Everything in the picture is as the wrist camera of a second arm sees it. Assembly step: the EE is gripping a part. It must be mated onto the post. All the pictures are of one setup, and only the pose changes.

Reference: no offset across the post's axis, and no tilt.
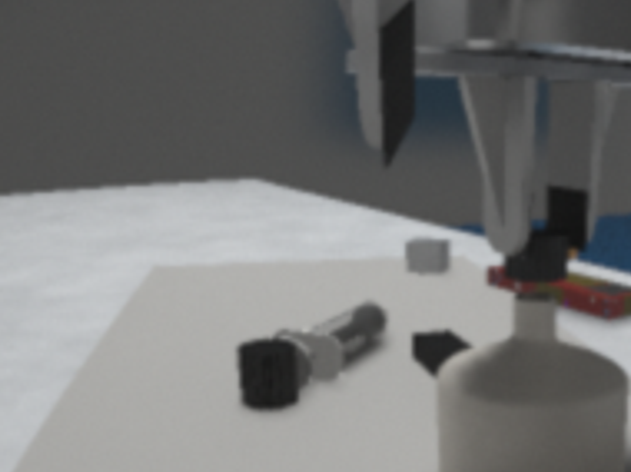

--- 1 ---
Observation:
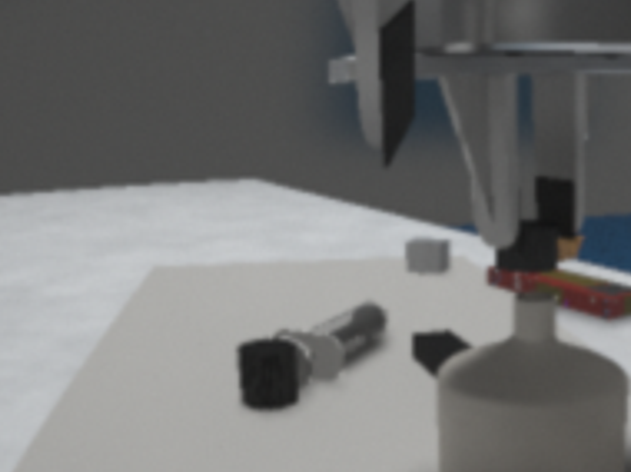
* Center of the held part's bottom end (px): (526, 267)
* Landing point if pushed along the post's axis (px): (525, 292)
